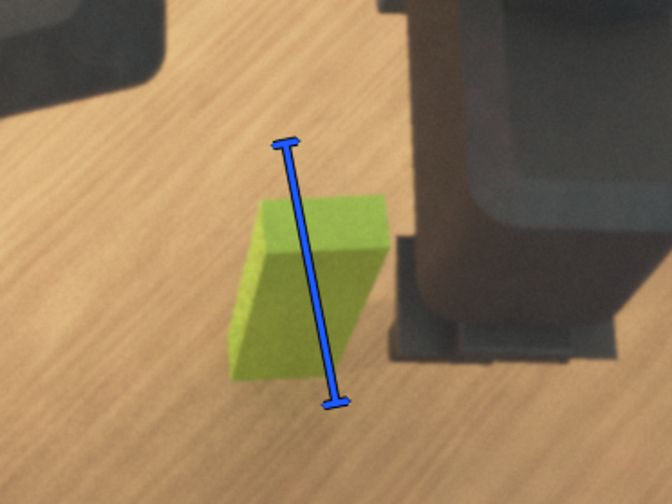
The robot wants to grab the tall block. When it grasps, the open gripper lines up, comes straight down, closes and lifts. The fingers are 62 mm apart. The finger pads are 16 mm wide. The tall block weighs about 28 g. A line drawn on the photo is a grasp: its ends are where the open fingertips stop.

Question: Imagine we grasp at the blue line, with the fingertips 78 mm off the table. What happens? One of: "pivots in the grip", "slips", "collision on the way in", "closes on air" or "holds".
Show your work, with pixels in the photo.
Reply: Open fingertips: (285, 143) and (335, 403)
Way in: clear.
The fingers overlap it by 19 mm from their tips.
Width at the pads: 13 mm
Once gripped, the pads press on it head-on.
Weight: about 28 g
Center of mass: (300, 297), 2 mm horizontally from the middle of where it's gripped
The pads can hold that.
Answer: holds
